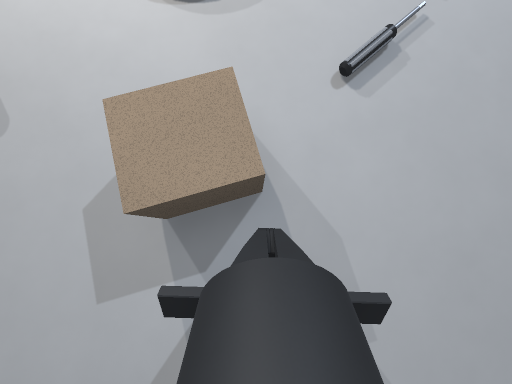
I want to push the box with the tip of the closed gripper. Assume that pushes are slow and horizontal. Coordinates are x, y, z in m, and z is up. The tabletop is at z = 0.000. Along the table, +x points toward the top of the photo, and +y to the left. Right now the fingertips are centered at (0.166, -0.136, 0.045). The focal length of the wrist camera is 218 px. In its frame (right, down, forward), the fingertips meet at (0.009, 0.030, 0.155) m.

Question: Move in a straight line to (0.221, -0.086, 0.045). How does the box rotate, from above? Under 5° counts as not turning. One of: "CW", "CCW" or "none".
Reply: none

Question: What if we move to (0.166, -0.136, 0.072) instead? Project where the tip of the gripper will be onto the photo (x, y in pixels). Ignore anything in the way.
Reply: (272, 234)

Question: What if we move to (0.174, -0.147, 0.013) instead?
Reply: (279, 223)
